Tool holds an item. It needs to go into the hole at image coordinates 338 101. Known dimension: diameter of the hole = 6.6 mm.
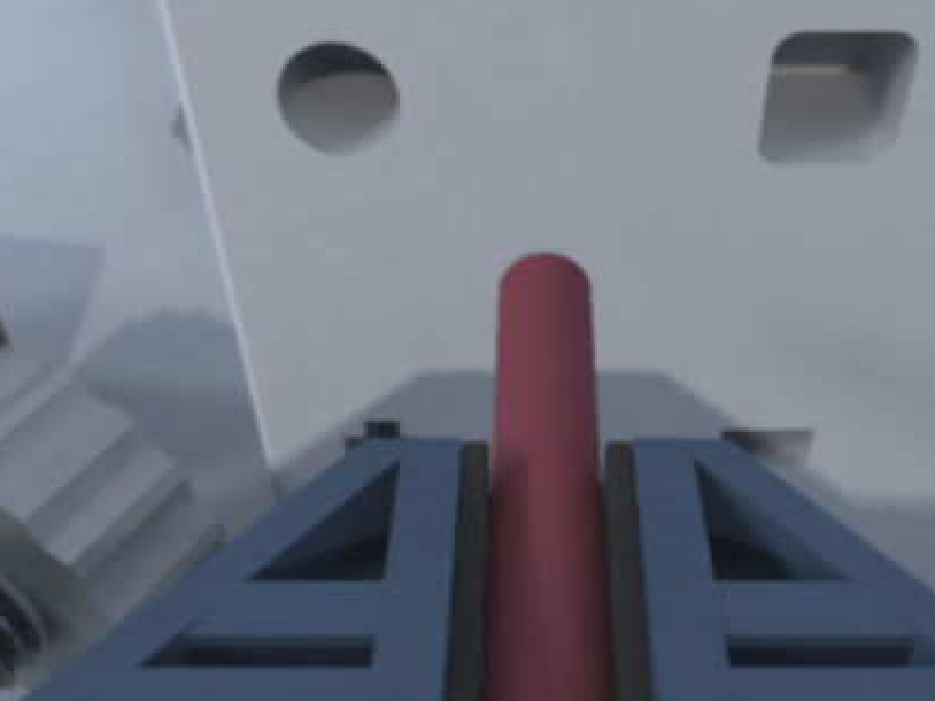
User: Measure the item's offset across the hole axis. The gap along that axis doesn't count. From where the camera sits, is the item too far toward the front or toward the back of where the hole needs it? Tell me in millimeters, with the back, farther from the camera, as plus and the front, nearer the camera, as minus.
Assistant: +4.9 mm

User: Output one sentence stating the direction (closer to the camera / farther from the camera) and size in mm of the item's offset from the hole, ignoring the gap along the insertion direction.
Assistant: The item is 4.9 mm farther from the camera.

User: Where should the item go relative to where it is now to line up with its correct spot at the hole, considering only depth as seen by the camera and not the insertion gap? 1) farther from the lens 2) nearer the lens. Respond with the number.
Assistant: 2

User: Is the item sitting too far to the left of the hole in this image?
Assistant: No

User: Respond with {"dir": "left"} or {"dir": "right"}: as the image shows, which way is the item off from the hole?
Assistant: {"dir": "right"}
